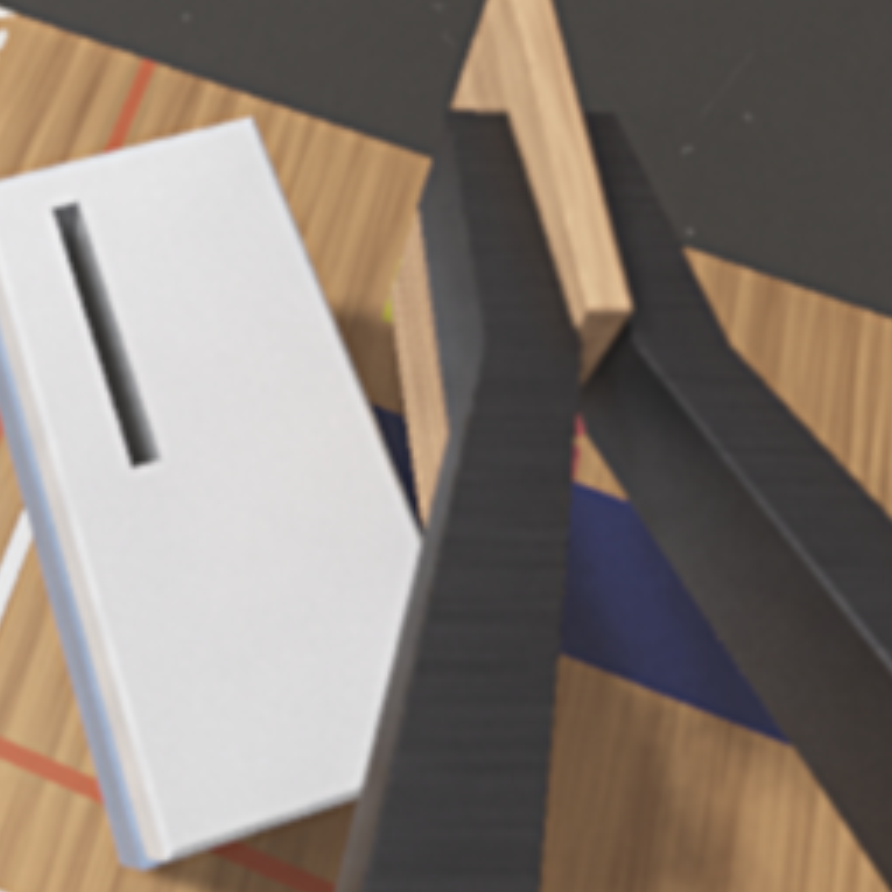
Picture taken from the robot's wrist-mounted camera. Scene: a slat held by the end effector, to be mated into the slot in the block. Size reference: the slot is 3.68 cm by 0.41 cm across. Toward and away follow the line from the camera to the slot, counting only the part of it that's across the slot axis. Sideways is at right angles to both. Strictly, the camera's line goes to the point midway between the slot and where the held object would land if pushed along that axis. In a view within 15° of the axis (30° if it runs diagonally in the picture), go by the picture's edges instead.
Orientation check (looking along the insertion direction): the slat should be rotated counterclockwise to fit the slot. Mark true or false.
True
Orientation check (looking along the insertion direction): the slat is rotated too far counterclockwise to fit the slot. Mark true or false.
False
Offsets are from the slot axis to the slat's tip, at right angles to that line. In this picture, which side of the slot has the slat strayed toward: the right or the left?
It has strayed toward the right.
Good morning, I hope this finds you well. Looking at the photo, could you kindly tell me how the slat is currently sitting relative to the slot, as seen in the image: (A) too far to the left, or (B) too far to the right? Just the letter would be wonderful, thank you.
B
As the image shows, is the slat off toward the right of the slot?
Yes
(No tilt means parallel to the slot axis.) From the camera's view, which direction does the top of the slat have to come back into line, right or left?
Right
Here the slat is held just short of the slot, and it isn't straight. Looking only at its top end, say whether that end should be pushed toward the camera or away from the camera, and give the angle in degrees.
Toward the camera, 4°
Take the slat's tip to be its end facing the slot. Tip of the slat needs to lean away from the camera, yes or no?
Yes
